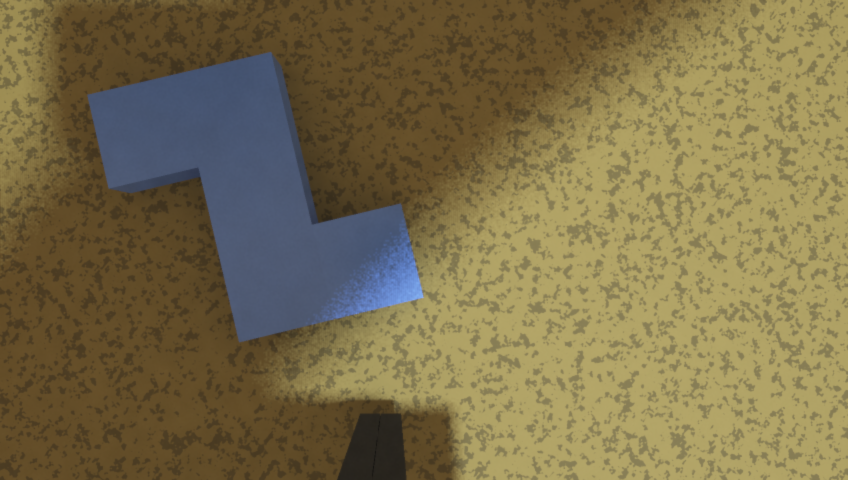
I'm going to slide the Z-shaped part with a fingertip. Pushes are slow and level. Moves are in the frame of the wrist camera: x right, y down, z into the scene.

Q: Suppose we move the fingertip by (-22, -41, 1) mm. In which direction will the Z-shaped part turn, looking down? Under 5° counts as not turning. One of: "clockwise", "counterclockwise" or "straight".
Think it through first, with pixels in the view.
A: The push goes from (381, 424) to (302, 277).
In the view, it goes mostly up.
The center of mass is at (261, 198).
The push's line passes through the center of mass.
Pushing up, through the center of mass, slides it with almost no turn.
Answer: straight

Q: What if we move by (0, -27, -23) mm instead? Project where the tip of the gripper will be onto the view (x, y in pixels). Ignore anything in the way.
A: (374, 345)

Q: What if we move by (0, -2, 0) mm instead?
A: (381, 416)
